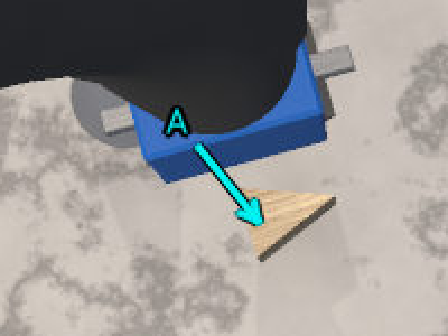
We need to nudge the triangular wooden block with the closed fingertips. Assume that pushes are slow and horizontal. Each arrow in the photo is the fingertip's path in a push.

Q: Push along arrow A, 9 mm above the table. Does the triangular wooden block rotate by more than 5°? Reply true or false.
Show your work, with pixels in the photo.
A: The push goes from (198, 147) to (258, 221).
In the photo, it goes mostly down.
The center of mass is at (278, 217).
The push's line passes left of the center of mass.
Pushing down, left of the center of mass, turns it counterclockwise.
Answer: true
